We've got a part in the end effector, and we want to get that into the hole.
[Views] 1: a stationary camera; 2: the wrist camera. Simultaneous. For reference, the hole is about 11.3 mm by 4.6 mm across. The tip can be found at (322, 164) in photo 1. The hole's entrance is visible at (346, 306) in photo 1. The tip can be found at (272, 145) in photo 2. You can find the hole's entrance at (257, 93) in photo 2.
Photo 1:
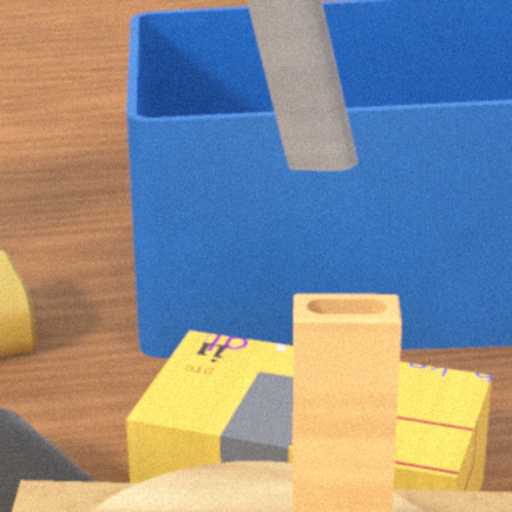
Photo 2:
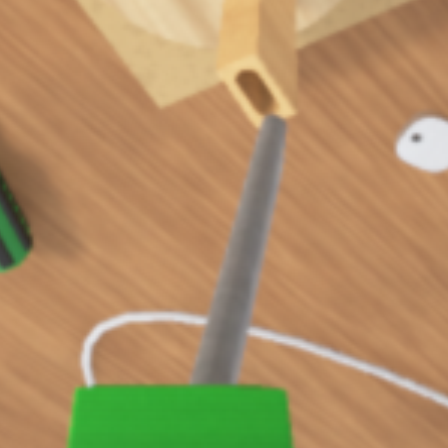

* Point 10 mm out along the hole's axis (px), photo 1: (348, 243)
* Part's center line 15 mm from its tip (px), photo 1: (298, 63)
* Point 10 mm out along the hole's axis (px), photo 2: (255, 130)
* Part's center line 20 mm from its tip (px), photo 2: (253, 221)
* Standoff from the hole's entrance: 19.7 mm
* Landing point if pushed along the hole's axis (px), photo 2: (273, 67)
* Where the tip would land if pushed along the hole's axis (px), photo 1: (320, 289)
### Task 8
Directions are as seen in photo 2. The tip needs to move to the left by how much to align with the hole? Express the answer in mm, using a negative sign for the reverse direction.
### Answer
+2.6
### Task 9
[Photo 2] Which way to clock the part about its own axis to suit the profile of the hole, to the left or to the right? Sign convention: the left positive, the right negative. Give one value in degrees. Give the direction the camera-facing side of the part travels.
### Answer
+33
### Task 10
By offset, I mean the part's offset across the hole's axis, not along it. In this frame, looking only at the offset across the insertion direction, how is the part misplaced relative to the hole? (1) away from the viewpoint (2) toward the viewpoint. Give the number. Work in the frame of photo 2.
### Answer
2
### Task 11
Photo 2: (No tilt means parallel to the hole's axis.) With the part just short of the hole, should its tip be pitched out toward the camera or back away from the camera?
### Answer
Out toward the camera
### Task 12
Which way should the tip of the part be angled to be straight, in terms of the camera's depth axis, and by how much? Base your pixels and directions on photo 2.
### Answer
Toward the camera, 11°
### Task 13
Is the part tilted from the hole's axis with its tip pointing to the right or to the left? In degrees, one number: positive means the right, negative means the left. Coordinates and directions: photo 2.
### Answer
+7
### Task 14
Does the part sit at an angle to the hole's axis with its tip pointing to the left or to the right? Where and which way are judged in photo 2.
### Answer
Right
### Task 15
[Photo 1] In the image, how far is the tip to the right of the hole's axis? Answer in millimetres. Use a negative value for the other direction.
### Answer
-3.7
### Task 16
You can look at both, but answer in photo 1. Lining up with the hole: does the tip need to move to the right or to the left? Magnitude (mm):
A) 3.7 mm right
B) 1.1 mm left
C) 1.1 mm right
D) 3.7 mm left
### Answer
A
